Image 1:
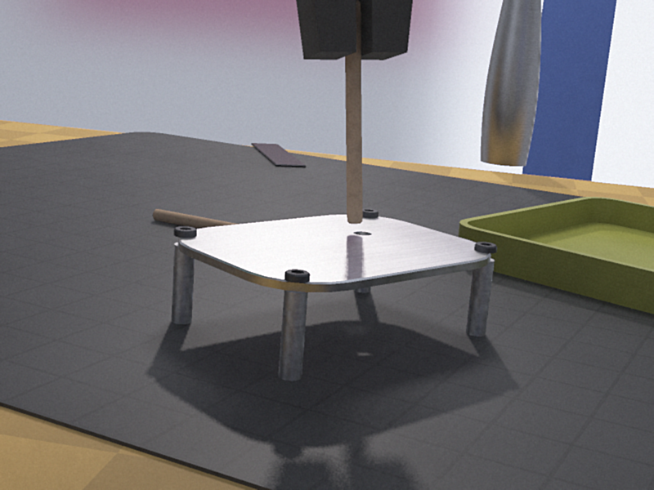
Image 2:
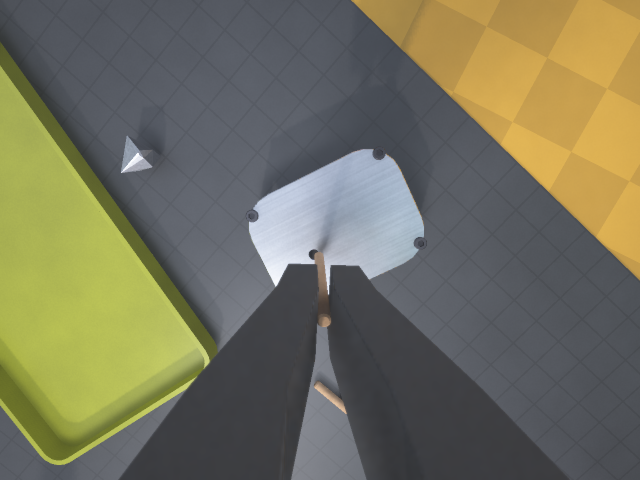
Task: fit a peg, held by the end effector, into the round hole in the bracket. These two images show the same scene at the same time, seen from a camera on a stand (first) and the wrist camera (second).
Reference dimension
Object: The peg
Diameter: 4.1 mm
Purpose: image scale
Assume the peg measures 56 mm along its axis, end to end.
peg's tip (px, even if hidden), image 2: (318, 255)
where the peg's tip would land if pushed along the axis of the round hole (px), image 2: (319, 255)
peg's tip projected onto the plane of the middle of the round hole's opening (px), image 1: (354, 233)
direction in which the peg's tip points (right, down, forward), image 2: [-0.03, -0.27, 0.96]
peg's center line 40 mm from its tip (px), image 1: (353, 65)
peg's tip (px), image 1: (354, 223)
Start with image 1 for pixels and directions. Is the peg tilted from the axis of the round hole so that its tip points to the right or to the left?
right
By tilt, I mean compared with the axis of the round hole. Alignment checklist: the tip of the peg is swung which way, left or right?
right
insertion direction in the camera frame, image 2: [0.02, -0.12, 0.99]
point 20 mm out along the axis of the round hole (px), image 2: (311, 263)
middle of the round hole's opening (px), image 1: (362, 233)
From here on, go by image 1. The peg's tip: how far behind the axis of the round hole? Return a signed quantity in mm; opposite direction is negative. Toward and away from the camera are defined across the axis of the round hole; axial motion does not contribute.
-1
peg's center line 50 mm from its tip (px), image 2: (323, 310)
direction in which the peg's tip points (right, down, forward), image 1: [0.01, 1.00, 0.10]
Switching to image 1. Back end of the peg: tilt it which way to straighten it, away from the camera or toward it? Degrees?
Toward the camera, 8°
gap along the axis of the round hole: 3 mm
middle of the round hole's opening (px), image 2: (313, 254)
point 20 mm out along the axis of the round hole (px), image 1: (369, 156)
